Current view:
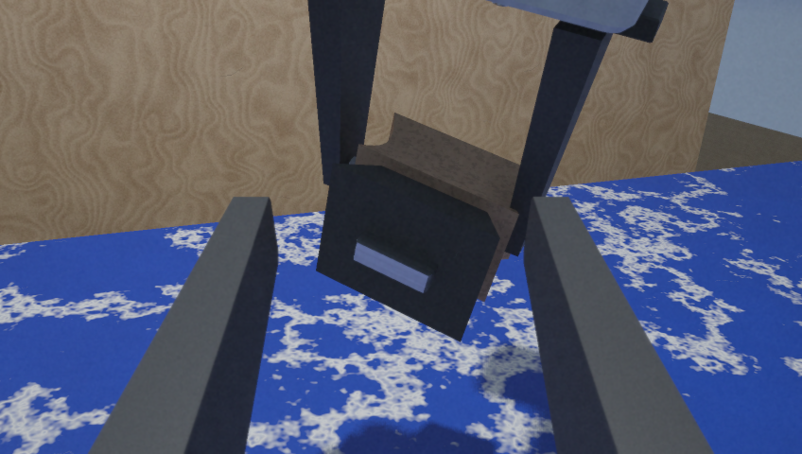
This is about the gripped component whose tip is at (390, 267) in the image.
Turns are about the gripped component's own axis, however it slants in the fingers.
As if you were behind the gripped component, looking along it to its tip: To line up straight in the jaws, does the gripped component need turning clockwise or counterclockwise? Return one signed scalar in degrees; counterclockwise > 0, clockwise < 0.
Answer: -5
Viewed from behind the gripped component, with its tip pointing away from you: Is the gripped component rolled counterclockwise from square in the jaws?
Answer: Yes
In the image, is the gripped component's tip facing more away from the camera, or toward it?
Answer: Toward
